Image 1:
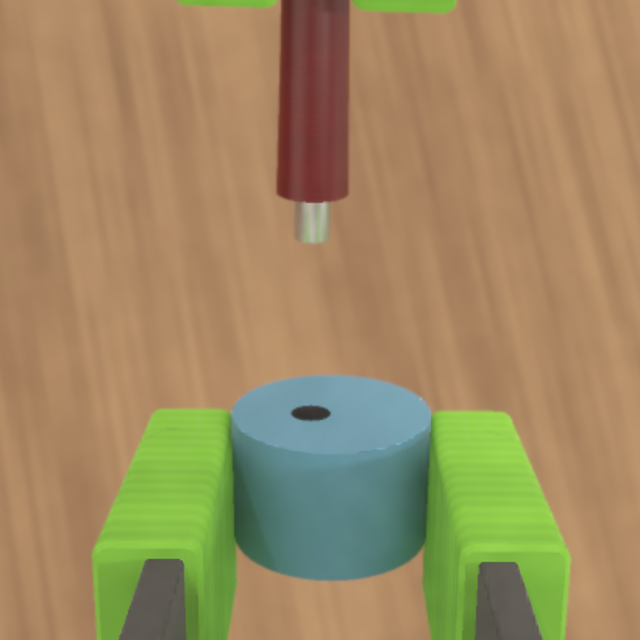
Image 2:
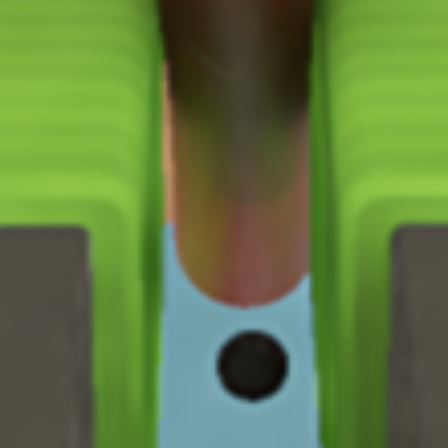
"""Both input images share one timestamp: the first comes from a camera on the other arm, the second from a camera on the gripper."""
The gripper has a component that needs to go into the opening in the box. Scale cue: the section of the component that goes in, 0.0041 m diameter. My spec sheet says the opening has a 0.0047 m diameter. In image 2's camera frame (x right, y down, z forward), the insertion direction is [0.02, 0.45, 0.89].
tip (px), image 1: [311, 237]
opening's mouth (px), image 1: [310, 413]
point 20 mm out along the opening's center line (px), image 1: [311, 247]
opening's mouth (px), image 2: [252, 365]
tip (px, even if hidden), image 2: [247, 260]
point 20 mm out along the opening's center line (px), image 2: [246, 270]
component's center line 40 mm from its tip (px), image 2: [237, 39]
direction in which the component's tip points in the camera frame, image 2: [0.01, 0.41, 0.91]
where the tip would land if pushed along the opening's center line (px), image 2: [253, 361]
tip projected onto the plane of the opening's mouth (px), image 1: [311, 412]

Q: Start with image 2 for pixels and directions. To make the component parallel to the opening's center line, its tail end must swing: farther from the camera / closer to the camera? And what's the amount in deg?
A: farther, 3°

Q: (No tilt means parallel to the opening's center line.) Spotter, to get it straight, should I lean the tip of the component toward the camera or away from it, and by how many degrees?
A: Toward the camera, 3°

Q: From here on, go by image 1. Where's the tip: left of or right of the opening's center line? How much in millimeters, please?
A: right, 0.1 mm
